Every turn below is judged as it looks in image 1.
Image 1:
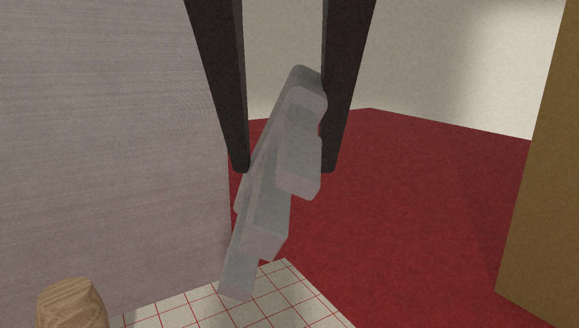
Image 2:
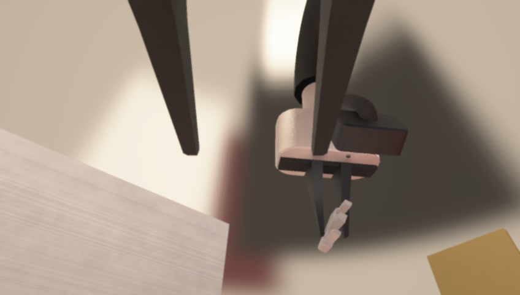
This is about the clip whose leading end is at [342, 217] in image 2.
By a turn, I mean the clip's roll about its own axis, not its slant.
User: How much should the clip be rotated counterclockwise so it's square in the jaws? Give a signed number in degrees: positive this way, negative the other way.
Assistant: 25
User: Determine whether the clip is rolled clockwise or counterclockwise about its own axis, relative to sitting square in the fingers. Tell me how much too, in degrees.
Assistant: 25° clockwise
